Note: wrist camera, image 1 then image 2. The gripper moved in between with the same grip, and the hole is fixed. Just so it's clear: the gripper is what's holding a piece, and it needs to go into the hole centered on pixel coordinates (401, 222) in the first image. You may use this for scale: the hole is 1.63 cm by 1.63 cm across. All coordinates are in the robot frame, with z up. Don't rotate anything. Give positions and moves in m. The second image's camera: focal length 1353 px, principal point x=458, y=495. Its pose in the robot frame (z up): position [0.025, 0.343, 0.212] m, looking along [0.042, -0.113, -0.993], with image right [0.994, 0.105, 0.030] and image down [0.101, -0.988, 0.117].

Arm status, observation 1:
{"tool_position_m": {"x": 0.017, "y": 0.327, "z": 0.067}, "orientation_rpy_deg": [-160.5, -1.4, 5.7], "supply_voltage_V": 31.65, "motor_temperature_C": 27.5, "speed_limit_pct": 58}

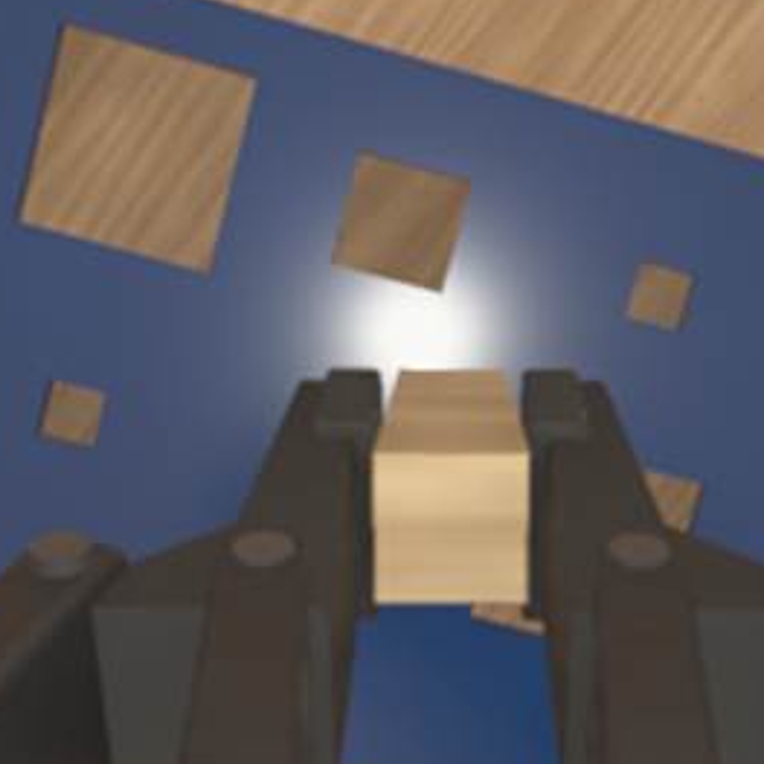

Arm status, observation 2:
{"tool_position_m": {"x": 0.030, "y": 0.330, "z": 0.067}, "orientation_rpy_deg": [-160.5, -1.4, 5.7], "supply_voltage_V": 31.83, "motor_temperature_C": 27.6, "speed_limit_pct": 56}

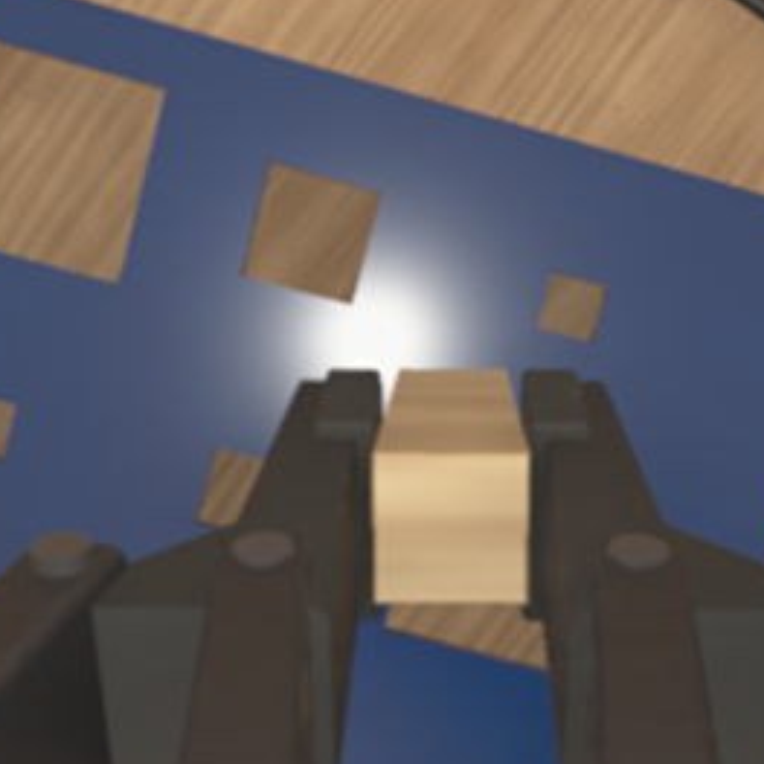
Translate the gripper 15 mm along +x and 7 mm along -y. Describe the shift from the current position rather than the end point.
{"x": 0.015, "y": -0.007, "z": 0.000}
